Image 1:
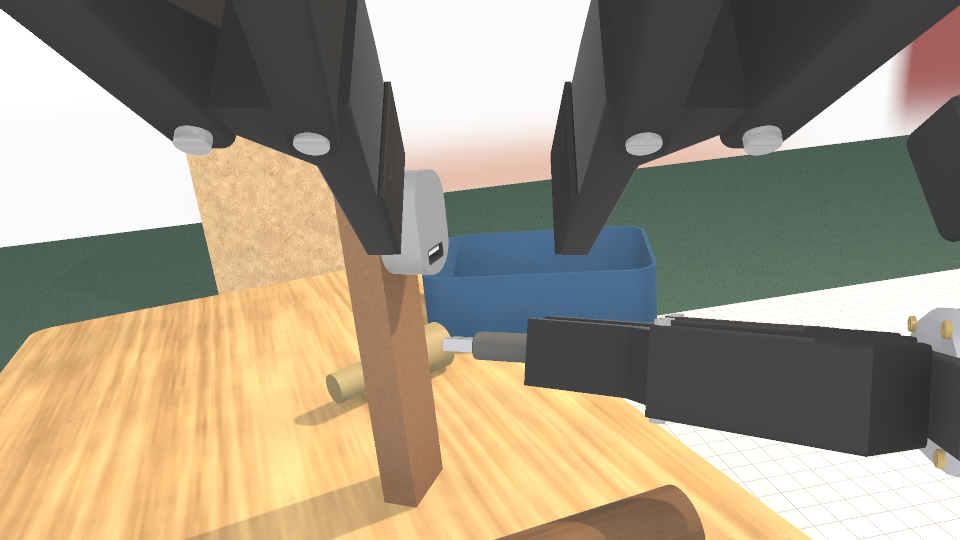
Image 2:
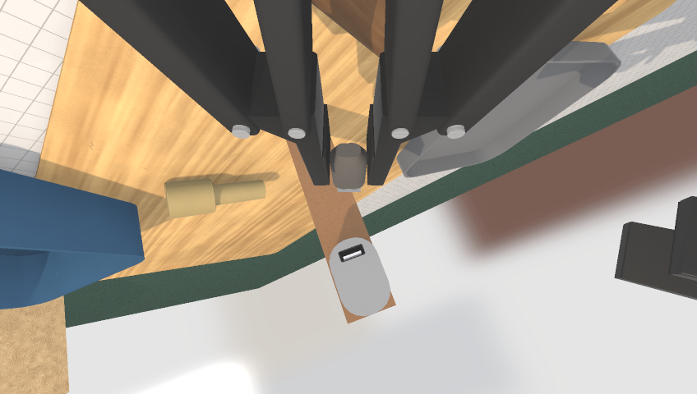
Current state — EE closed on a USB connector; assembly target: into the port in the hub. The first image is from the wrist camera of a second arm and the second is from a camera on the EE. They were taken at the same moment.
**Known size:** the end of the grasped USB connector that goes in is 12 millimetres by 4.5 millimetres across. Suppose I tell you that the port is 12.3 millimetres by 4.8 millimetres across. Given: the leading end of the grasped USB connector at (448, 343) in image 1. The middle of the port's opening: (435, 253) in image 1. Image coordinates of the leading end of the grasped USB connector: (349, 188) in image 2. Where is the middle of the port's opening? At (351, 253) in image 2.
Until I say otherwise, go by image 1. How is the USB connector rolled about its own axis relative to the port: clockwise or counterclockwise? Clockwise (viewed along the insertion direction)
Clockwise
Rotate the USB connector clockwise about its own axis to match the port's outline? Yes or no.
No
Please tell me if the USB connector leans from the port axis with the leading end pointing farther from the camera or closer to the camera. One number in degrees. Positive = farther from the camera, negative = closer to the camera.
0
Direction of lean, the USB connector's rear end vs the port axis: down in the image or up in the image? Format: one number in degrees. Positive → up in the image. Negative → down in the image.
0
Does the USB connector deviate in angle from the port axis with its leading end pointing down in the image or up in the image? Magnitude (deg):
0 deg
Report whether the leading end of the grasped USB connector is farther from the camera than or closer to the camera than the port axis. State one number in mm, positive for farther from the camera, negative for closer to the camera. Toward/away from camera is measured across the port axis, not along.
2.0
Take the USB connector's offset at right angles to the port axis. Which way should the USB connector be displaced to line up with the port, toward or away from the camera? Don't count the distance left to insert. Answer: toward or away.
toward
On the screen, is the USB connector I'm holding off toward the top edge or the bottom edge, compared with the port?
bottom
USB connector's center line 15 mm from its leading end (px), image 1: (486, 345)
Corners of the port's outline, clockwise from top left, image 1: (428, 251), (441, 242), (443, 254), (429, 264)
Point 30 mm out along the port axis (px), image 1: (513, 253)
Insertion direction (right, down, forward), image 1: [-0.93, -0.02, 0.35]
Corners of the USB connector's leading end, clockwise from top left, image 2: (337, 184), (360, 184), (360, 192), (337, 192)
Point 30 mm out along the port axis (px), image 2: (351, 243)
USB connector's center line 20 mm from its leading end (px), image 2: (348, 173)
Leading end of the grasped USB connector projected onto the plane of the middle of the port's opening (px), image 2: (349, 191)
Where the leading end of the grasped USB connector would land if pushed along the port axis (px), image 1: (434, 342)
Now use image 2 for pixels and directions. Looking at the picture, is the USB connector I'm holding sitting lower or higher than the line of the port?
higher
